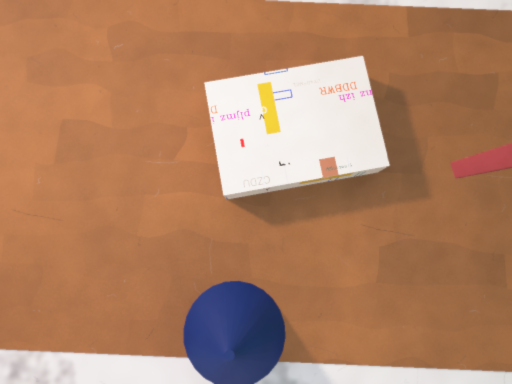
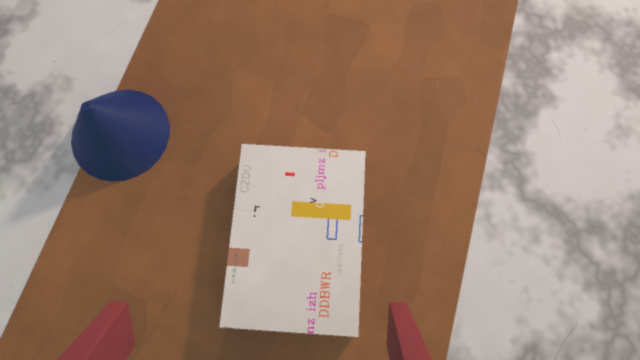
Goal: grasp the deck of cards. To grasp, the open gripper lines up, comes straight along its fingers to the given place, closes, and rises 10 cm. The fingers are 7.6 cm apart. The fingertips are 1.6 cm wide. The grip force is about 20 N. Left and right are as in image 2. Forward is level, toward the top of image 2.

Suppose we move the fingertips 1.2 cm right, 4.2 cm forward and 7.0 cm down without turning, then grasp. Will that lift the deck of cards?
Yes

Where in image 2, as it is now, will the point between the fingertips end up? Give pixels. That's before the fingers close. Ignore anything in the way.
(308, 223)

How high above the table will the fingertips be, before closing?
0.9 cm

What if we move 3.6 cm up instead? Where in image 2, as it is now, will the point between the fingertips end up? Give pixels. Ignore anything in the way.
(235, 334)

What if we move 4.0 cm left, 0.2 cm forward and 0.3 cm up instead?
(123, 317)
